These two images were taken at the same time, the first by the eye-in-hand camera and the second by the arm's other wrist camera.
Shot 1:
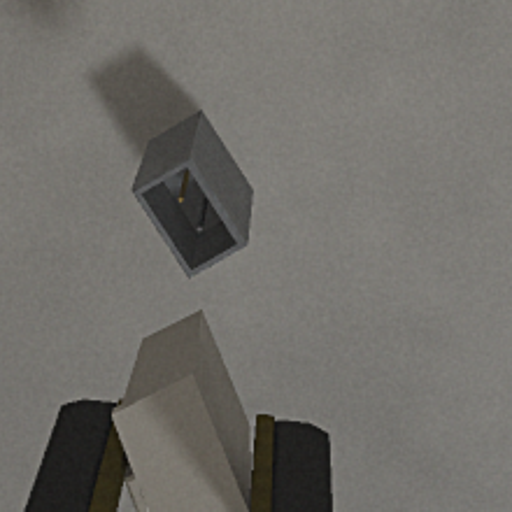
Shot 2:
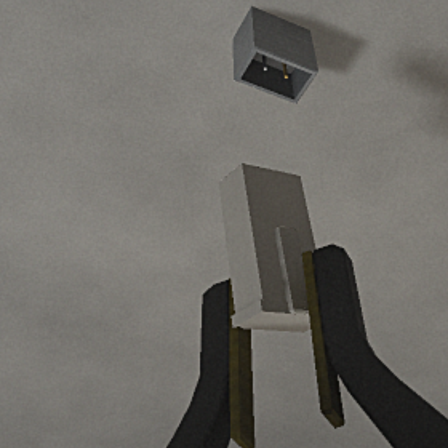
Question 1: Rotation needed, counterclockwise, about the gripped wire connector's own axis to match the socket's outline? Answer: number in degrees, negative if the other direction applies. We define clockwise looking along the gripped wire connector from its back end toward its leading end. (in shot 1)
+7
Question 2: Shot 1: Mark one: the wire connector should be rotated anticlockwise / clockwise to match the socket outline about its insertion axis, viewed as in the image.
anticlockwise
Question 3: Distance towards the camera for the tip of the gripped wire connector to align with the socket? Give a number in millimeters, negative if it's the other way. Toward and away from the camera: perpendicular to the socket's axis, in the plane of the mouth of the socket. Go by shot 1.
+2.1
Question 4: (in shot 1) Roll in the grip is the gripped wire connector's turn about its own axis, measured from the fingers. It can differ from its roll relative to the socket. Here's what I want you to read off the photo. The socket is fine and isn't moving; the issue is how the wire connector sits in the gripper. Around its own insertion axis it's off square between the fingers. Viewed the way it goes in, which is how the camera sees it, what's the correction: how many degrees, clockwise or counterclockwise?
30 degrees clockwise
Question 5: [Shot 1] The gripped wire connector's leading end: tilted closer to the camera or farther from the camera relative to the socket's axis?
Farther
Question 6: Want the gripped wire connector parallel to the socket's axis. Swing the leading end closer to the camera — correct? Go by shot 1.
Yes
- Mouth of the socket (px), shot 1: (189, 218)
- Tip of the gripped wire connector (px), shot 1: (195, 380)
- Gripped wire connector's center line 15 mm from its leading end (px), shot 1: (190, 424)
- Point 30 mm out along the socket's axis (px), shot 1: (164, 330)
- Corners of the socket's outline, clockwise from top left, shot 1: (140, 193), (187, 166), (237, 244), (191, 270)
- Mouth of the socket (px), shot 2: (276, 76)
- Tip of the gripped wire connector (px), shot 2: (259, 178)
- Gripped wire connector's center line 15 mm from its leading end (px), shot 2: (271, 247)
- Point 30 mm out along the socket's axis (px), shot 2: (285, 159)
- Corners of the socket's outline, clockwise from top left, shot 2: (256, 52), (312, 74), (294, 100), (240, 79)
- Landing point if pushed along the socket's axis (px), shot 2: (253, 76)
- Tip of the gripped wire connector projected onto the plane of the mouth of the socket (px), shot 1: (218, 236)
